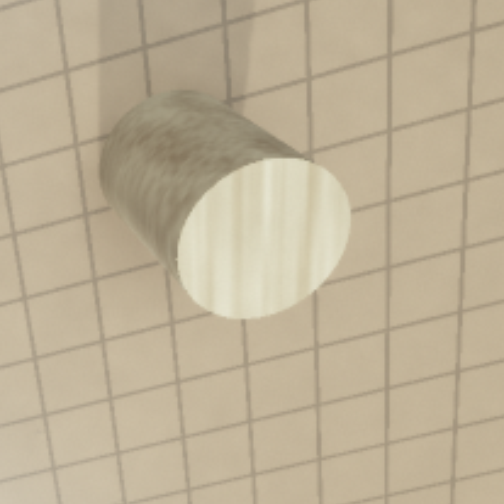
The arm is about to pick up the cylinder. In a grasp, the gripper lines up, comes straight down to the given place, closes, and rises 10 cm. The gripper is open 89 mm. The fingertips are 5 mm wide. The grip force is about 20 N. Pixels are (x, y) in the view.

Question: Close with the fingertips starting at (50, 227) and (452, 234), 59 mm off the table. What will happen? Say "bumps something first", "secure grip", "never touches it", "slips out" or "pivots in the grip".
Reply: secure grip
